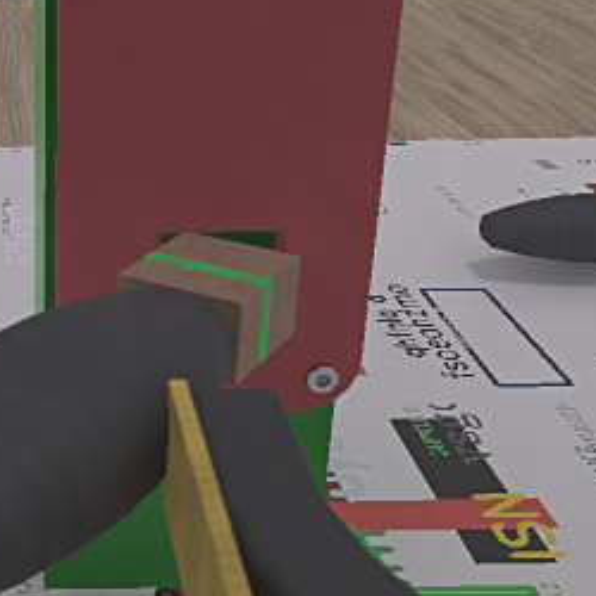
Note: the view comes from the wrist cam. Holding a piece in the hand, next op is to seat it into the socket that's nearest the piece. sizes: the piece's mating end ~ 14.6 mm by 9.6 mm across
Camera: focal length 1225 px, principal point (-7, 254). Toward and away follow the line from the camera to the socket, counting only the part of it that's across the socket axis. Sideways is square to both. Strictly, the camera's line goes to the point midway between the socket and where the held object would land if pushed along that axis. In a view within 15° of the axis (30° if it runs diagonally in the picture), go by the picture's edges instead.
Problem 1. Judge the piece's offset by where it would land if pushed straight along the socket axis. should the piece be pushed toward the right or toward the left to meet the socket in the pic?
toward the left
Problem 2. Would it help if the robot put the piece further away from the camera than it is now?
Yes
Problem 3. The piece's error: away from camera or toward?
Toward the camera.
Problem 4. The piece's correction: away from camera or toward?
Away from the camera.
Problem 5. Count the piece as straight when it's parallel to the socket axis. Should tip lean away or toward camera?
toward
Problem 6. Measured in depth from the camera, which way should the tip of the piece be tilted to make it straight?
Toward the camera
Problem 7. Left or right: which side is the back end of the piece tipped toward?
Left
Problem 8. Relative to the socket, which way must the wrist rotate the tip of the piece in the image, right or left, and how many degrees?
Left, 30.6 degrees
